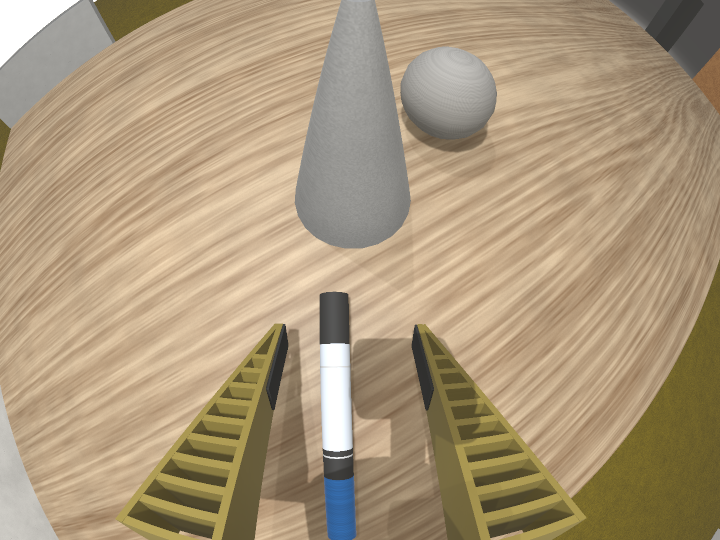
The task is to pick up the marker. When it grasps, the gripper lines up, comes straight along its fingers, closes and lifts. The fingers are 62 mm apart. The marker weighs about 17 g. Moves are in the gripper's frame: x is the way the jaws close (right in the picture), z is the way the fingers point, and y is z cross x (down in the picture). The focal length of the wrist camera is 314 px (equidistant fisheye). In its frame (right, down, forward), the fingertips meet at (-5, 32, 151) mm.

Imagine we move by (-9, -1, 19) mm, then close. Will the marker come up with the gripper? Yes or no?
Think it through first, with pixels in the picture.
Open fingertips: (277, 311) and (391, 312)
Their height above the table: 10 mm
Way in: clear.
The fingers overlap it by 16 mm from their tips.
Width at the pads: 15 mm
Once gripped, the pads press on it head-on.
Weight: about 17 g
Center of mass: (336, 424)
The pads can hold that.
Answer: Yes
